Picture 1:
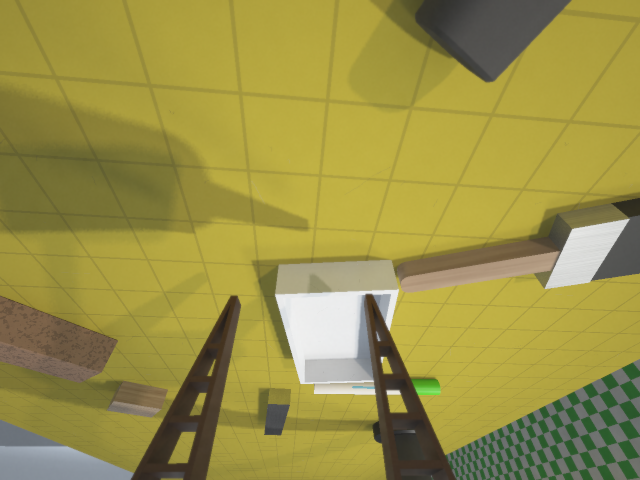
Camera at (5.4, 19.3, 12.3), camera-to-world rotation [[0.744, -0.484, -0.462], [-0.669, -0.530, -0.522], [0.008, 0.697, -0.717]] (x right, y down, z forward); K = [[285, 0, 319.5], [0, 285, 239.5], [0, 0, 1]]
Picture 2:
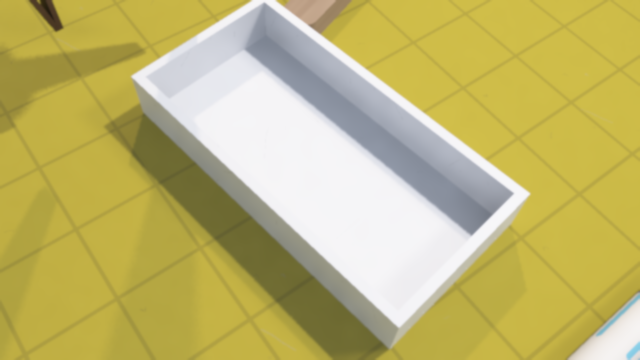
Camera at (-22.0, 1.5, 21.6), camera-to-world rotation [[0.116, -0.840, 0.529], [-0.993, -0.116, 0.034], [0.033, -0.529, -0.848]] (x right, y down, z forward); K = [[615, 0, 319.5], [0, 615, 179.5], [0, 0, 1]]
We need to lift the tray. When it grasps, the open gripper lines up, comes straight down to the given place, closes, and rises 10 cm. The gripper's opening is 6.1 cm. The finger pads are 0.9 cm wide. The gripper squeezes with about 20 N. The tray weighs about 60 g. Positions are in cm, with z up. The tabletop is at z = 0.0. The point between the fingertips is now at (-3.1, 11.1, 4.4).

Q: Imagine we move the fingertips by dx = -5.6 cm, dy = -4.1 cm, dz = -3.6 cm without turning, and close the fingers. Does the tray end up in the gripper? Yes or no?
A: Yes
